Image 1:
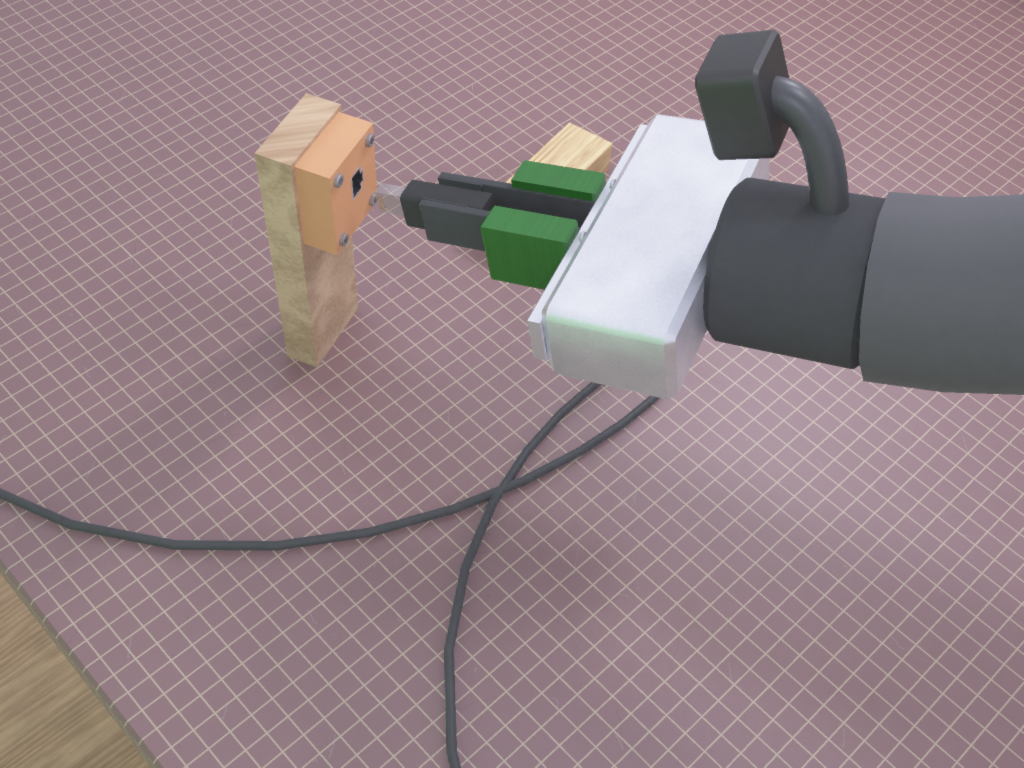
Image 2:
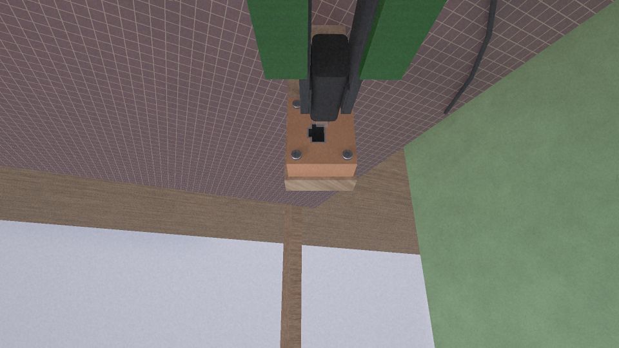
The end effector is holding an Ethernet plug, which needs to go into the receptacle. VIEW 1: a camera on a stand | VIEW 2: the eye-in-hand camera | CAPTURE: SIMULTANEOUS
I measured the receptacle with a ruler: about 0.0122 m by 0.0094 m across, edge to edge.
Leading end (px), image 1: x=380, y=197
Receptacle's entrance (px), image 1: x=356, y=183
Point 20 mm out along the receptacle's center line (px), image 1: x=396, y=196
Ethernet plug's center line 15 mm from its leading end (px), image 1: x=409, y=202
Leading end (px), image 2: x=322, y=117
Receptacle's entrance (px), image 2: x=318, y=132
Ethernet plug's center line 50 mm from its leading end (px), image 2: x=329, y=63
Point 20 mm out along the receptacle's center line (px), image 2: x=319, y=112
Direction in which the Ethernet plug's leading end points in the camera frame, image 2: [-0.01, 0.22, 0.98]
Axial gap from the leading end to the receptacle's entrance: 12.7 mm
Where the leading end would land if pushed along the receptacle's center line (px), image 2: x=321, y=130
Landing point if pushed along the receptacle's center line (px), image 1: x=354, y=188

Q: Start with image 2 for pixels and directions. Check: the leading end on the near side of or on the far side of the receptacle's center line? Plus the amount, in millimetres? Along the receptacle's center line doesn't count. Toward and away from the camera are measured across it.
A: Far side, 2.0 mm

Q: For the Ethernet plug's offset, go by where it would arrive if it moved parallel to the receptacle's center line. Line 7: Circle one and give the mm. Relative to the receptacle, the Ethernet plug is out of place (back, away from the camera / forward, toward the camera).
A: Back, away from the camera, 2.0 mm

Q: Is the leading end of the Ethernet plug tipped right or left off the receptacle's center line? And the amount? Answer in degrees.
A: Left, 1.3°

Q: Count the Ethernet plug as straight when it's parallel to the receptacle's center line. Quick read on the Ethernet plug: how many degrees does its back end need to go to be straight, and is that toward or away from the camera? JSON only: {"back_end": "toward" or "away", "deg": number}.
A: {"back_end": "away", "deg": 11.3}

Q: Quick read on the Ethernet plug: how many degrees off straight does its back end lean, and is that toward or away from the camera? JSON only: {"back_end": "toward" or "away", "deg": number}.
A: {"back_end": "toward", "deg": 11.3}
